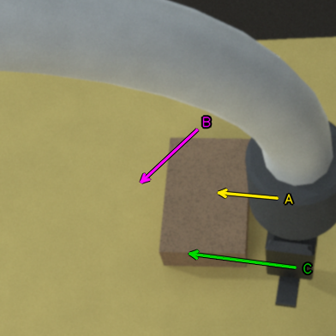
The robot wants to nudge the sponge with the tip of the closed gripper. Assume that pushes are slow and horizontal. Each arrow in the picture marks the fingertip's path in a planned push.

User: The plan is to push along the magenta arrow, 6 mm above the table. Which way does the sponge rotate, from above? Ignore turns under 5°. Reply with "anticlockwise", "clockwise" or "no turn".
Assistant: anticlockwise
